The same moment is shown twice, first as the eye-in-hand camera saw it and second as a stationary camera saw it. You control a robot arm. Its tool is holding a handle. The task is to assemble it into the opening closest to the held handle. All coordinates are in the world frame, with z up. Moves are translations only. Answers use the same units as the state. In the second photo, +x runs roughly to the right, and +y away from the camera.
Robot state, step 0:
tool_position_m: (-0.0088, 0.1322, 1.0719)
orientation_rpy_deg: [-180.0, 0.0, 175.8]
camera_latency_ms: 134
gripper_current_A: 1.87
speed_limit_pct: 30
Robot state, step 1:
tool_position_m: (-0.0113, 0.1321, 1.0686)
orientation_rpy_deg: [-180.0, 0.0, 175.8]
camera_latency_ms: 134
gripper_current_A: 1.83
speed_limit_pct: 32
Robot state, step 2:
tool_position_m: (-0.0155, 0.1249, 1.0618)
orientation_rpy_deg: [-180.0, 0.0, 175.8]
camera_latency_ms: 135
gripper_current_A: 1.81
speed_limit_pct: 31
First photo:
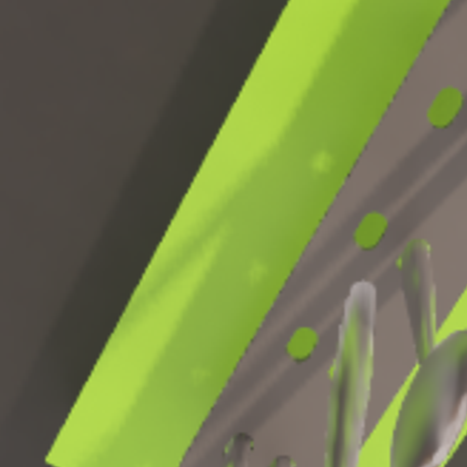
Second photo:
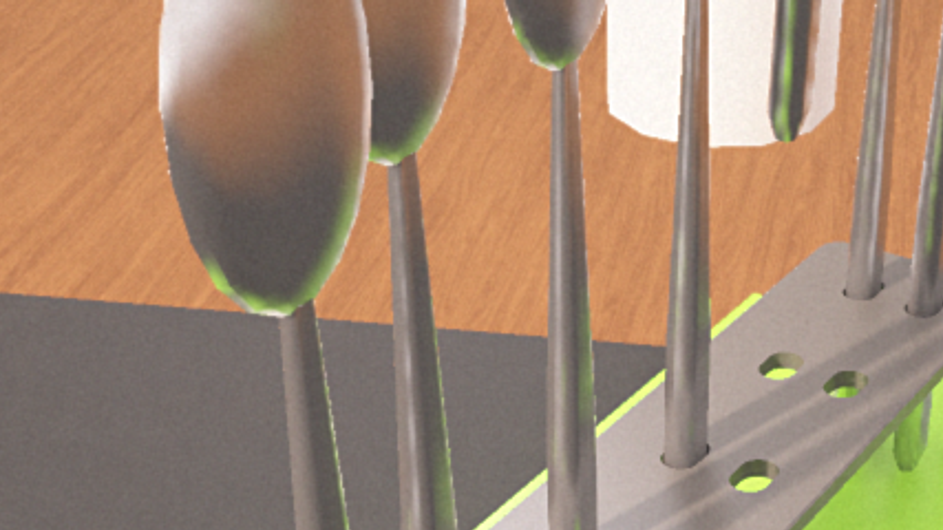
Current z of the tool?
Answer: 1.0618
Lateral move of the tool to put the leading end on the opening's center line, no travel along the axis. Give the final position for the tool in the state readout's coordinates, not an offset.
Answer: (-0.0176, 0.1262, 1.0618)
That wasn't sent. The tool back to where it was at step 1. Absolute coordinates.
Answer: (-0.0113, 0.1321, 1.0686)
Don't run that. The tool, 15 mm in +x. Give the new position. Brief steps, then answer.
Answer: Now at (-0.0155, 0.1249, 1.0618)
Move by (0.0150, 0.0000, 0.0000)
x: -0.0155 + 0.0150 = -0.0005
y: 0.1249 + 0.0000 = 0.1249
z: 1.0618 + 0.0000 = 1.0618
=> (-0.0005, 0.1249, 1.0618)
